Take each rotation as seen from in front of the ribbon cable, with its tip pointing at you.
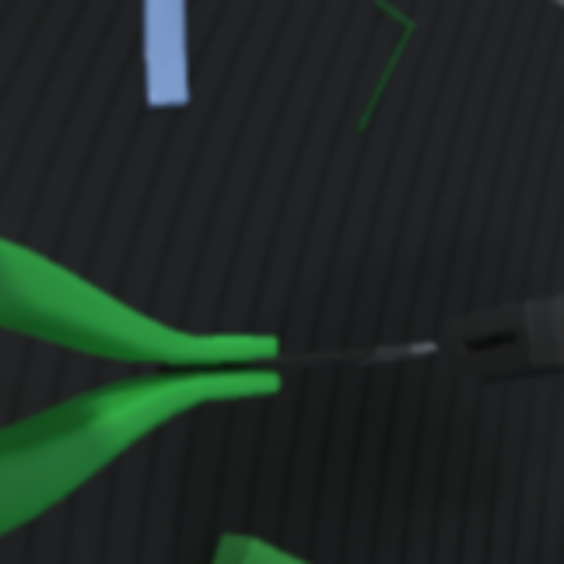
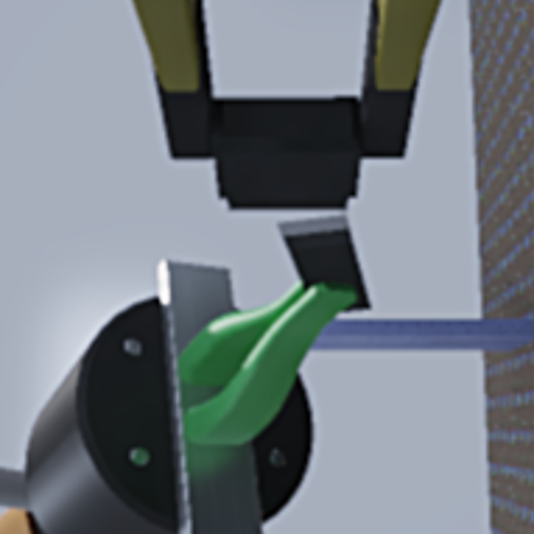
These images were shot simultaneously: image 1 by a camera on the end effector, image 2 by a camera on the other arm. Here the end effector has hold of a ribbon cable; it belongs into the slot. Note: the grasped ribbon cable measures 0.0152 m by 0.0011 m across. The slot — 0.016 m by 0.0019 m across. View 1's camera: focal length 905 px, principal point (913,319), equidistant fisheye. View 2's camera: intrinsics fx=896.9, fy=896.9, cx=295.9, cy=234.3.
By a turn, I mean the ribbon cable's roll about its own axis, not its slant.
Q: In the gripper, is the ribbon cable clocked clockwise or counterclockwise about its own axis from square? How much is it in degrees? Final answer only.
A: Clockwise, 7°
